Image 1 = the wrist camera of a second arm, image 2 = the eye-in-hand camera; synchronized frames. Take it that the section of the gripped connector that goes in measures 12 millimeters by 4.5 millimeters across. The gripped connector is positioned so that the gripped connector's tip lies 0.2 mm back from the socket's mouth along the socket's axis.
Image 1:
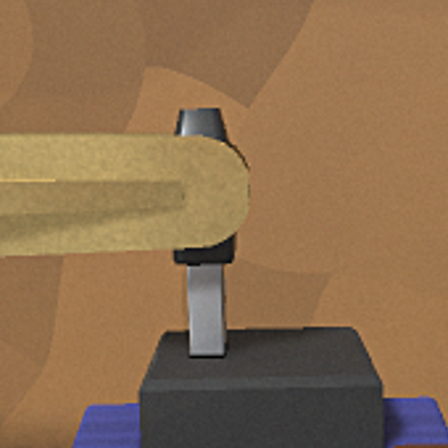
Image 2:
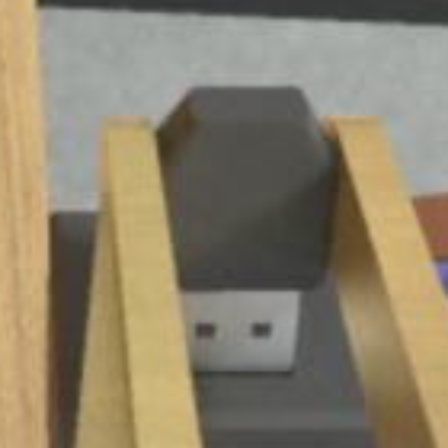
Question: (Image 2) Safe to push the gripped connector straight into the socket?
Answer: Yes. It's lined up and straight, so push it straight in.
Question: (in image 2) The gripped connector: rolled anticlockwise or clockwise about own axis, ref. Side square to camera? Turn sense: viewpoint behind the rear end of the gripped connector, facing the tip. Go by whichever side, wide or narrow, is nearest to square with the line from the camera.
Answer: anticlockwise
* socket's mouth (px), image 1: (208, 349)
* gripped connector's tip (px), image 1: (208, 347)
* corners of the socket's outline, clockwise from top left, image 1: (192, 341), (228, 340), (226, 357), (188, 358)
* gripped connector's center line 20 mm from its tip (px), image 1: (203, 196)
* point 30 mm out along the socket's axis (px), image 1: (201, 117)
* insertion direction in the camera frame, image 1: [0.02, 0.96, 0.27]
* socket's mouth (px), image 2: (227, 356)
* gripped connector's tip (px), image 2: (226, 355)
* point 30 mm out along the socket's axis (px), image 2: (248, 112)
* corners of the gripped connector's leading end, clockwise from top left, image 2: (162, 337), (284, 336), (292, 373), (166, 373)
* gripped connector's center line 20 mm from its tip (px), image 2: (239, 197)
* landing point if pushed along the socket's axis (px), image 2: (226, 356)
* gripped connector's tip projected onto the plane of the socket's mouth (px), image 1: (208, 349)
